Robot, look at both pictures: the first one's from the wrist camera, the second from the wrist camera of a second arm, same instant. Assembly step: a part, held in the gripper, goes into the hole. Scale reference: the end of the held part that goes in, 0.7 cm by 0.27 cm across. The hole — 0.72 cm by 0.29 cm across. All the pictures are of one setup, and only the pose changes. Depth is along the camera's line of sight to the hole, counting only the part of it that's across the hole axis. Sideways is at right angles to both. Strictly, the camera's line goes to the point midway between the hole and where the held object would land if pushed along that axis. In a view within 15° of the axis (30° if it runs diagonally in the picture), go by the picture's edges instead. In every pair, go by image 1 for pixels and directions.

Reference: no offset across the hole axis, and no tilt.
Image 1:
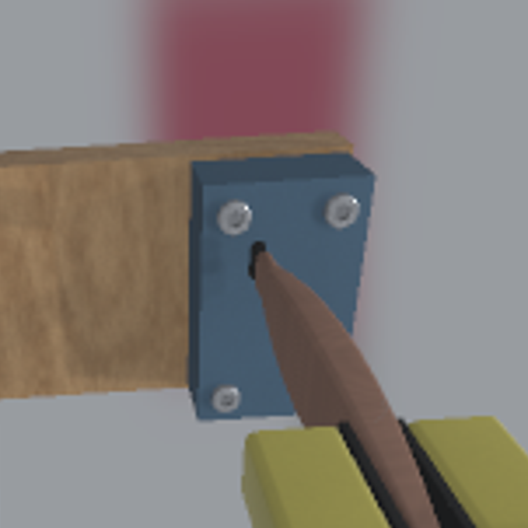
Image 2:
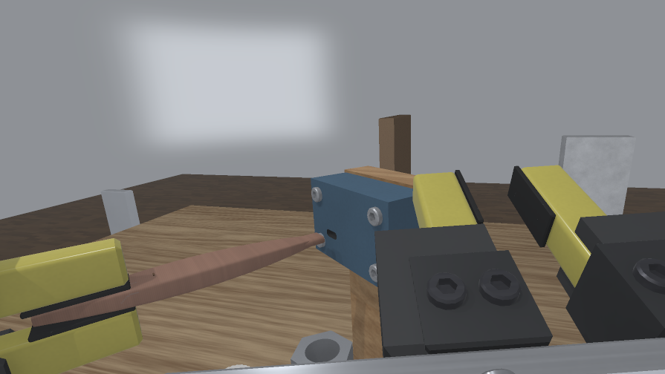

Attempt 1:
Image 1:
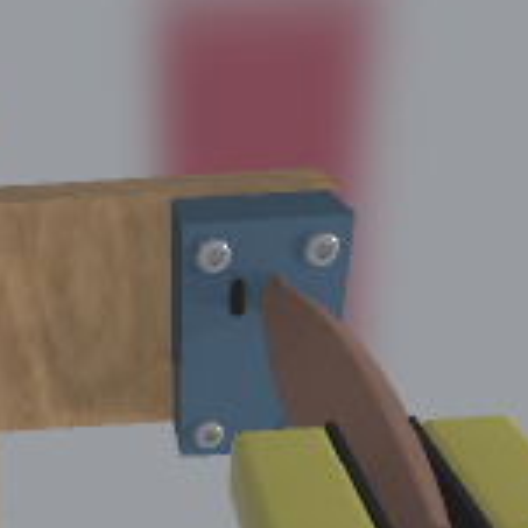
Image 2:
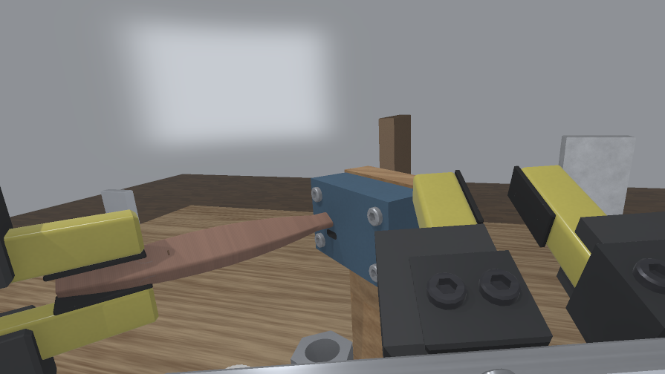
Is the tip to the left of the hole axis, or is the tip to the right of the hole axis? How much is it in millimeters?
5.5 mm right

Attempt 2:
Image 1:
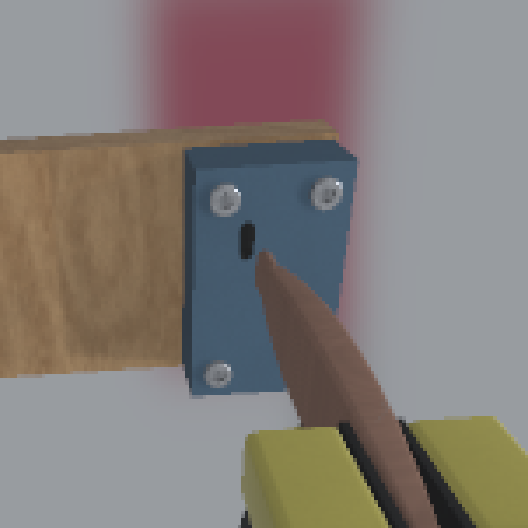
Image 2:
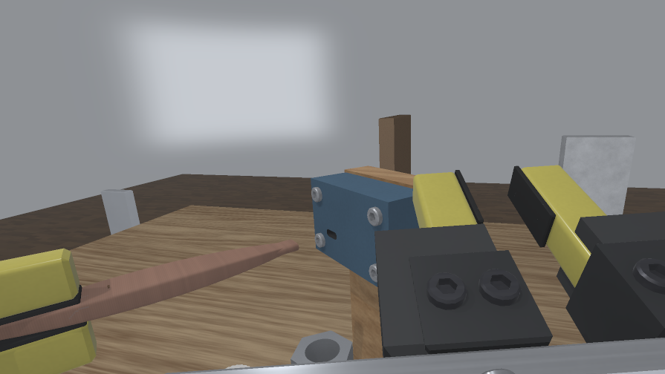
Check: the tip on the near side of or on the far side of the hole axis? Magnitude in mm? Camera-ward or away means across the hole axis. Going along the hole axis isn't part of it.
0.1 mm to the near side
